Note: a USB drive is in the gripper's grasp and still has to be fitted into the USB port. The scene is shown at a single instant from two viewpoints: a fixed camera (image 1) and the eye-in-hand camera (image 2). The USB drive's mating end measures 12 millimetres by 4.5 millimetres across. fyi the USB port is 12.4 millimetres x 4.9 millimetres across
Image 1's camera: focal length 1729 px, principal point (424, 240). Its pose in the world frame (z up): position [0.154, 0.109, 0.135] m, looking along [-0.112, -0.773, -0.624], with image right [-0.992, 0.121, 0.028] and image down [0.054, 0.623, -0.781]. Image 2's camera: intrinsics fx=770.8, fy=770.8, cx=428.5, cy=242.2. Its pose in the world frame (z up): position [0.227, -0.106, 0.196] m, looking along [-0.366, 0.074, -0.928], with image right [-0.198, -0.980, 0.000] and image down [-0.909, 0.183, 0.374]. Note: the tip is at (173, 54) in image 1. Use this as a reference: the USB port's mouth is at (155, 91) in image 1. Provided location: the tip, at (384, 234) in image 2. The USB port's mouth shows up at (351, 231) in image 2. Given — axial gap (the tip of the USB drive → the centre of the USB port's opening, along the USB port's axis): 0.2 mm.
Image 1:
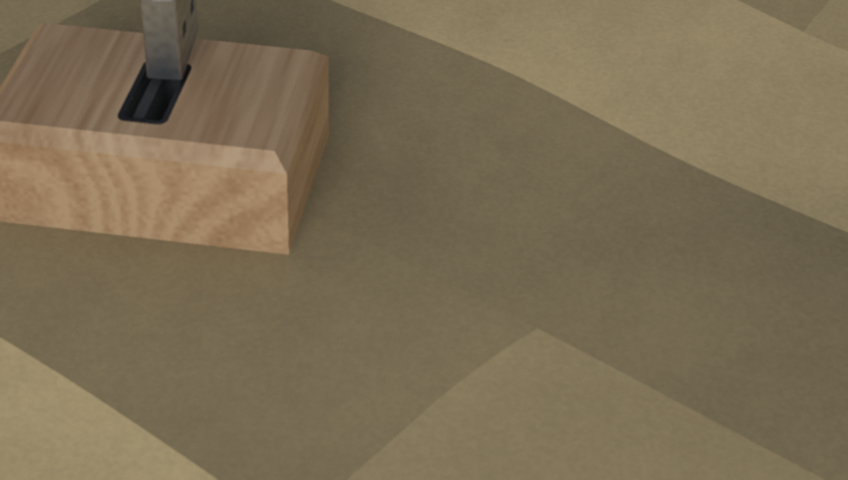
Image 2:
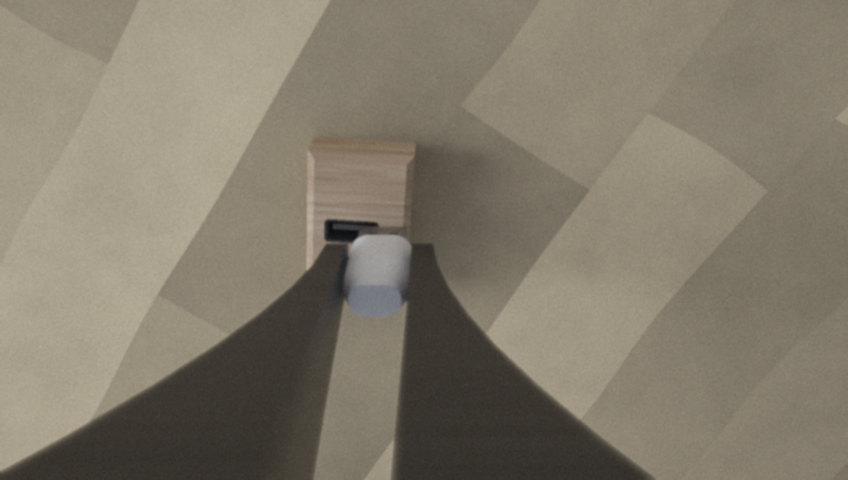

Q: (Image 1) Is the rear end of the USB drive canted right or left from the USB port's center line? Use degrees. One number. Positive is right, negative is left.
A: 0
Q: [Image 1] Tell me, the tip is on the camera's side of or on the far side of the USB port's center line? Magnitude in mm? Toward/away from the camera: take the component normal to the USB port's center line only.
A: far side, 8 mm
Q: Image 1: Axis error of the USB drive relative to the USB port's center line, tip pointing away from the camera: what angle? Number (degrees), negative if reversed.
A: 0
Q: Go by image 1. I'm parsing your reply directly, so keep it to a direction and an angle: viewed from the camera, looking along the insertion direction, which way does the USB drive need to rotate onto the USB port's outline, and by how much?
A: clockwise 4°
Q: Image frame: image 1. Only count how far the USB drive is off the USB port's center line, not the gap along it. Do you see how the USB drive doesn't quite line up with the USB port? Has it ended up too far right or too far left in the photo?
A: It's ended up too far right.
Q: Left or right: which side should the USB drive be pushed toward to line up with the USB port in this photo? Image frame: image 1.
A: left
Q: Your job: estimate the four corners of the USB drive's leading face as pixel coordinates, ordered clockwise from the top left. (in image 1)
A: (165, 28), (199, 31), (182, 81), (146, 79)
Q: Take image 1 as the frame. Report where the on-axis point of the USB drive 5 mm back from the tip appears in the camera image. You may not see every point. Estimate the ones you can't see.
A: (170, 21)
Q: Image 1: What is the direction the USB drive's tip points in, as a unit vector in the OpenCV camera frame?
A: [-0.03, 0.78, 0.62]
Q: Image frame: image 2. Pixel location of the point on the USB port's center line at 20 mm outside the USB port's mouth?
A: (343, 263)
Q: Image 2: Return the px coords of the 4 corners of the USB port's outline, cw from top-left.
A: (326, 221), (376, 224), (375, 242), (326, 239)
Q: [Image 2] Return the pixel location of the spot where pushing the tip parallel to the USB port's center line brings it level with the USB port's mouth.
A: (384, 234)
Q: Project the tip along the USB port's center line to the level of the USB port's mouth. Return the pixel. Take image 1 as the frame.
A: (173, 55)
